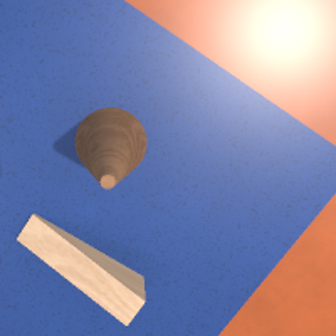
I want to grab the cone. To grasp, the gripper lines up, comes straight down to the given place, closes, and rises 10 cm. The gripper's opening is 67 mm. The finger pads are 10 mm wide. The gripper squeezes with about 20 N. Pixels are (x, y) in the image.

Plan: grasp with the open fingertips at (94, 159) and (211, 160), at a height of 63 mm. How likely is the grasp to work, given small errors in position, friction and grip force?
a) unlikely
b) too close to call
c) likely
b
